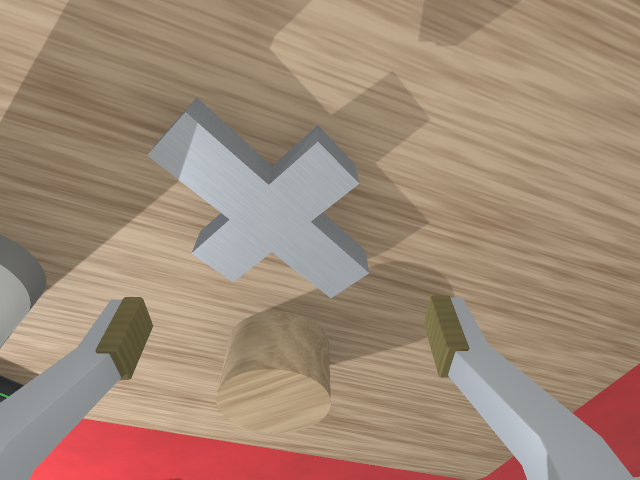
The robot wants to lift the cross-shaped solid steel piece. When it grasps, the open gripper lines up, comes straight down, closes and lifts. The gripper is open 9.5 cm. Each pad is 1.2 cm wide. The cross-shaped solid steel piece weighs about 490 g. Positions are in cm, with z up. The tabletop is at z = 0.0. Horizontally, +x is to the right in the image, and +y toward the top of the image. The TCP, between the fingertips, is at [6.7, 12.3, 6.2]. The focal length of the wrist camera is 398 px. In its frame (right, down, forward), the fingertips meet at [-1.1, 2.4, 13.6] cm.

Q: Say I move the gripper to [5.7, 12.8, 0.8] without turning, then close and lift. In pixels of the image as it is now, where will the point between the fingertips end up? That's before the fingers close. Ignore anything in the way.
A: [272, 212]

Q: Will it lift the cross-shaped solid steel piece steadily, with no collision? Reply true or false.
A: true

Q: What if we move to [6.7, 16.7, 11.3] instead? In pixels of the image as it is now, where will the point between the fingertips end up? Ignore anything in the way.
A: [259, 357]

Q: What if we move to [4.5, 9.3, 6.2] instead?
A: [234, 364]

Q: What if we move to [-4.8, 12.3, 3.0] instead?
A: [8, 255]

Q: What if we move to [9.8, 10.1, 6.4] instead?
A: [374, 356]

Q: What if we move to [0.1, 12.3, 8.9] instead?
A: [49, 383]

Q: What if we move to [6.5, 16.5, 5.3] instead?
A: [275, 192]
